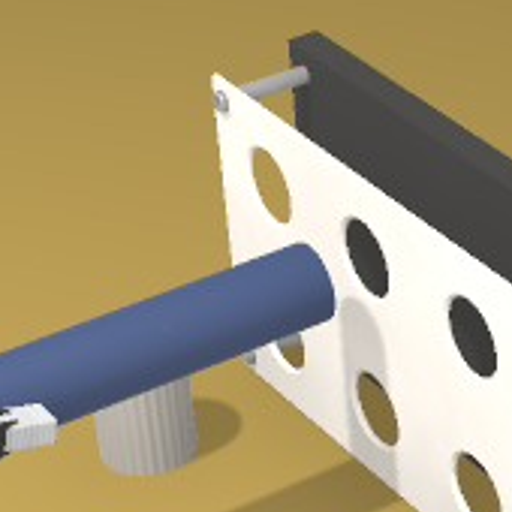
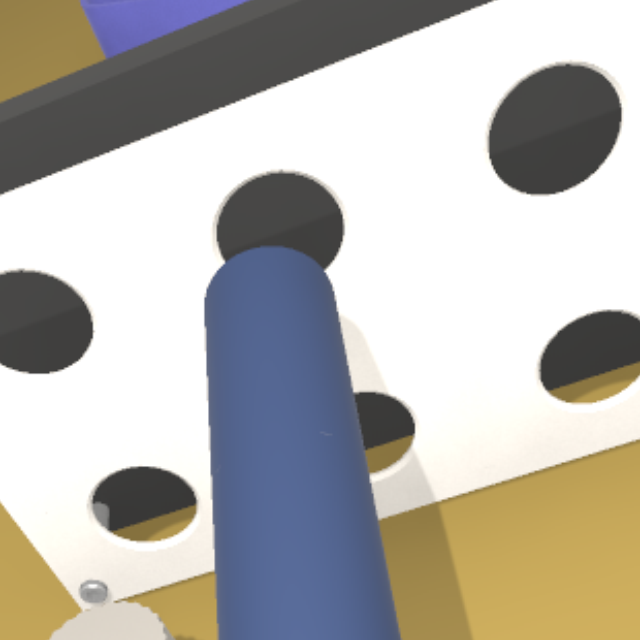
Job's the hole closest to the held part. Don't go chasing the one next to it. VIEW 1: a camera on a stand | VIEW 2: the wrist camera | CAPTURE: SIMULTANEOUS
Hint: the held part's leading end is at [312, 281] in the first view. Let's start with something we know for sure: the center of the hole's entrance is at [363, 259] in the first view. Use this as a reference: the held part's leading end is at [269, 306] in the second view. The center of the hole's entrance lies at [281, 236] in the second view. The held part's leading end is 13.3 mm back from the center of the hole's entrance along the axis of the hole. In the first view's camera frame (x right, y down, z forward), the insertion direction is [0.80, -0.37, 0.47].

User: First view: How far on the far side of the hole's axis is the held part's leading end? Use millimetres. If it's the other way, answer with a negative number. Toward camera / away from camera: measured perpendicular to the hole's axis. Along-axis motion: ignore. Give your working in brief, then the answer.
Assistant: The first view: leading end at [312, 281], hole at [363, 259]
The second view: leading end at [269, 306], hole at [281, 236]
Let g be the gap along the axis, d the offset away from the first view's camera, and s the offset downward in the first view
s ≈ 0.7 mm
In the first view it looks 14.5 mm out along the axis: 0.9 g + 0.44 d = 14.5
In the second view it looks -3.4 mm across the axis (right is positive): -0.67 d + 0.74 s = -3.4
Solving: g = 13.3 mm, d = 5.8 mm
Answer: 5.8
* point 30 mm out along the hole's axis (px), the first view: [265, 297]
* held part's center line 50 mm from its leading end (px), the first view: [143, 346]
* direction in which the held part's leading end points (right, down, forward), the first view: [0.80, -0.37, 0.47]
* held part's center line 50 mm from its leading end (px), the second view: [293, 508]
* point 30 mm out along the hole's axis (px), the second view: [294, 335]
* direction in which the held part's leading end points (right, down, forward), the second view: [-0.08, -0.72, 0.69]
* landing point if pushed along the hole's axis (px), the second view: [265, 264]
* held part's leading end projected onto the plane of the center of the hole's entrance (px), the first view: [355, 265]

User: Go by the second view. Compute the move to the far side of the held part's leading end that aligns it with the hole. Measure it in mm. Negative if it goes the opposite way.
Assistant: -4.8

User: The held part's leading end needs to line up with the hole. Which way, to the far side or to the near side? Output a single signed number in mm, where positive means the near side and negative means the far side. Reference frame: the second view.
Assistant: 4.8
